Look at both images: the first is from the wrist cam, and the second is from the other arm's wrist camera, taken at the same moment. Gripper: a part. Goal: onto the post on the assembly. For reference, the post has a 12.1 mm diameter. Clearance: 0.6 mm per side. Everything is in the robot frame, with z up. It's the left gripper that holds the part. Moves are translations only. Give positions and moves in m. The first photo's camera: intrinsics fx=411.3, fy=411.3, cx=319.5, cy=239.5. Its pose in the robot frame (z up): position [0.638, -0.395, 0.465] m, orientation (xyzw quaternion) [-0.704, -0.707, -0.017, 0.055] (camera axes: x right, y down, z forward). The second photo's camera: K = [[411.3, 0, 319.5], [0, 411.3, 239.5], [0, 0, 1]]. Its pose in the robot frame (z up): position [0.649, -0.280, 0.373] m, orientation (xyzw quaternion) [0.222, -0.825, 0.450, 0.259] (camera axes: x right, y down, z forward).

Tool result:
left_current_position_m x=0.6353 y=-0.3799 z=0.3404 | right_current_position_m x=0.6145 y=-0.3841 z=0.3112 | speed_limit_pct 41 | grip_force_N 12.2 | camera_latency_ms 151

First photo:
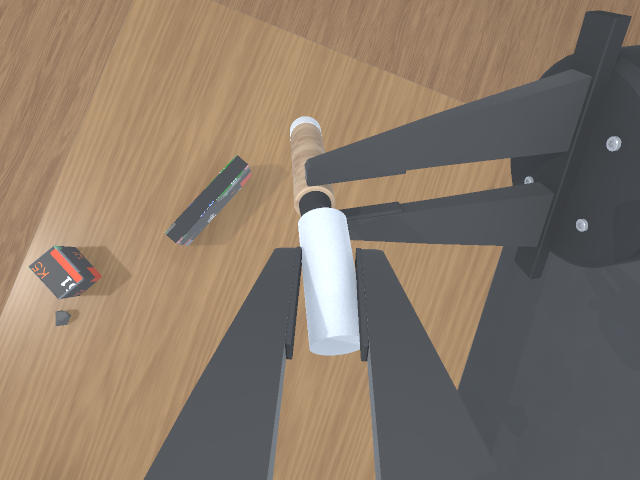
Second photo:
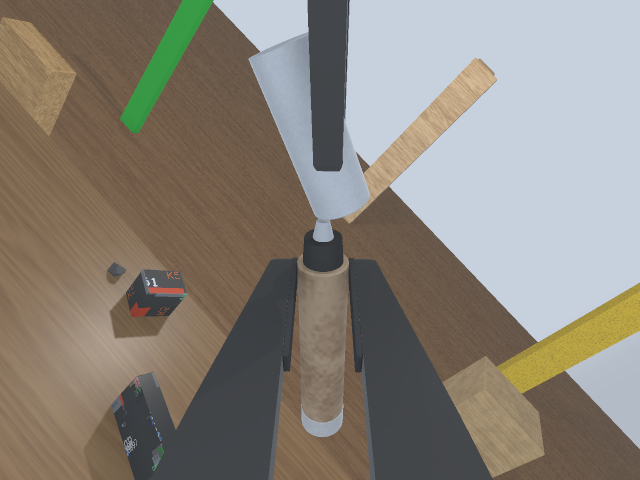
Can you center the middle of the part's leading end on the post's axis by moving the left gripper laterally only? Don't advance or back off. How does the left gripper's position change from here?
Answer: x=0.0040 y=-0.0008 z=-0.0033
